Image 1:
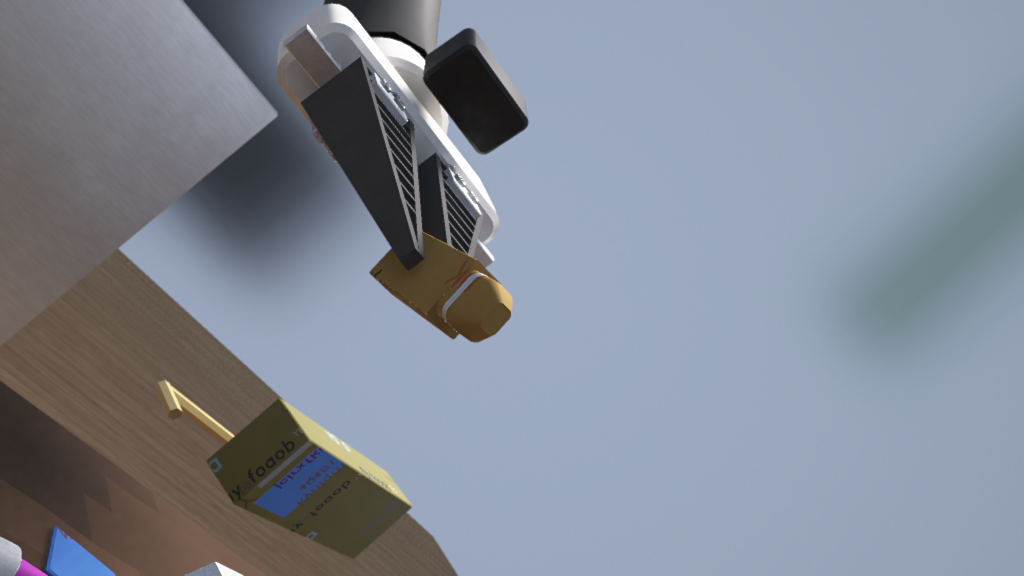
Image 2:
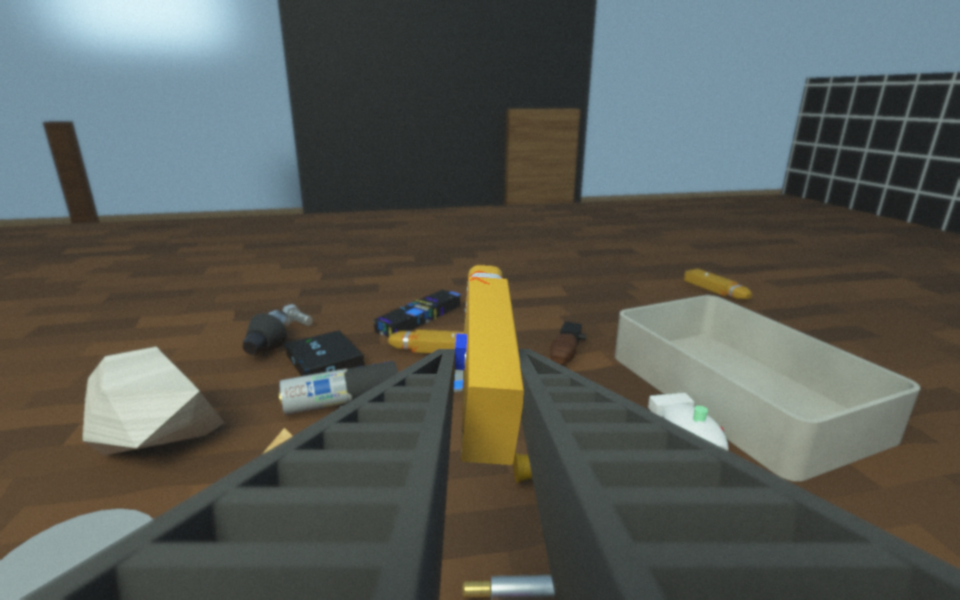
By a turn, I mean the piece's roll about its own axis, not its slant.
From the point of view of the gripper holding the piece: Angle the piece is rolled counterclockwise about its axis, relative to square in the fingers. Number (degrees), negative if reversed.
-5
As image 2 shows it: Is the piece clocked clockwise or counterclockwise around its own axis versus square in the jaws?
Clockwise
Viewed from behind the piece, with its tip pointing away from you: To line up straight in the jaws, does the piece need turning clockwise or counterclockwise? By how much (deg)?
5 degrees counterclockwise
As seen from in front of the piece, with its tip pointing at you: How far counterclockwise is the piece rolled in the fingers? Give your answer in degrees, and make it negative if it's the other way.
5
